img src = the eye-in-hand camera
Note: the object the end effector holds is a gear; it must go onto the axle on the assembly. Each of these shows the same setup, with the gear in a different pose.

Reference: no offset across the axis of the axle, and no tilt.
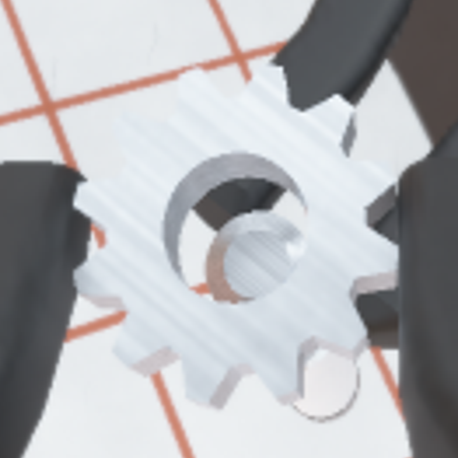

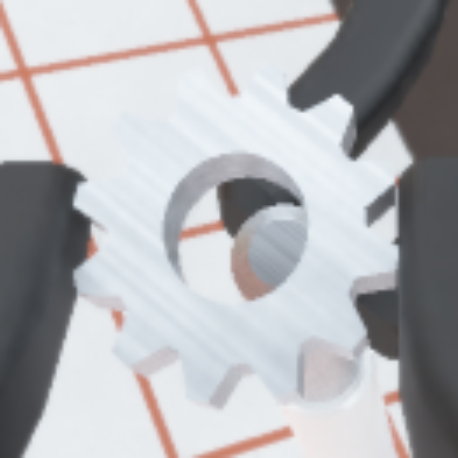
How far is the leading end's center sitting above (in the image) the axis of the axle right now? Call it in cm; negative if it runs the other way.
-0.22
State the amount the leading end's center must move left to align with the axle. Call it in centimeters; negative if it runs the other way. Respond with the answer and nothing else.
-0.15
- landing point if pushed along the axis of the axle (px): [261, 280]

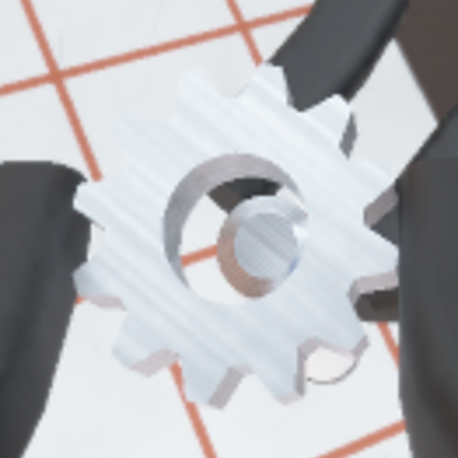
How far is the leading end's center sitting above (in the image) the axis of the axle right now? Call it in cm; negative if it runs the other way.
-0.20
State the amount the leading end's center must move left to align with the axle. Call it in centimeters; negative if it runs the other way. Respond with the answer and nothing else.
0.00
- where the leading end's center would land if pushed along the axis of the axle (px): [264, 270]

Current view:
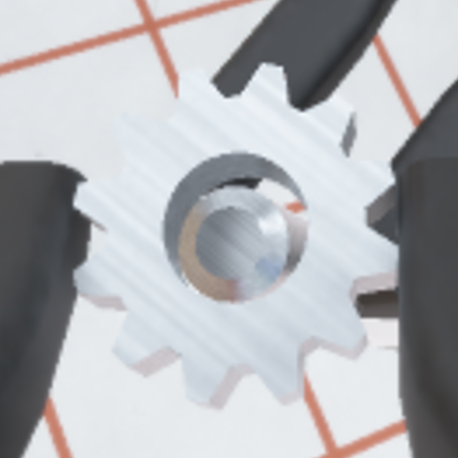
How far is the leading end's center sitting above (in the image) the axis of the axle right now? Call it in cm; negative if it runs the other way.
-0.05
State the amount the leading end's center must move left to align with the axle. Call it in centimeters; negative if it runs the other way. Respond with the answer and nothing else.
0.19
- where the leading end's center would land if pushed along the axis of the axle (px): [253, 249]

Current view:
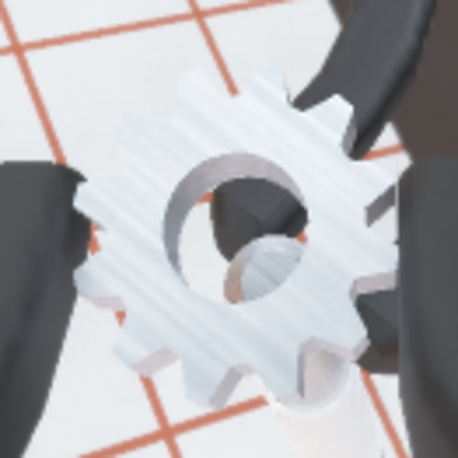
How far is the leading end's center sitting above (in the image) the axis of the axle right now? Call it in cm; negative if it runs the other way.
-0.22
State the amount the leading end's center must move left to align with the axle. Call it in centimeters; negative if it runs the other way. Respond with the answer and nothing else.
0.03
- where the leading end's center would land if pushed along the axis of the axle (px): [273, 308]

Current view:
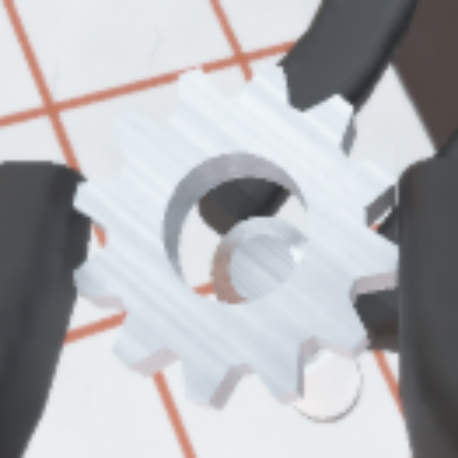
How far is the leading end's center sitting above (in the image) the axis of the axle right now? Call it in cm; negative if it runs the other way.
0.02
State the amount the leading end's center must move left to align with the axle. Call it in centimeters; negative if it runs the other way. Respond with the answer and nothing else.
-0.03
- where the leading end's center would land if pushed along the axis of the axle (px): [257, 266]
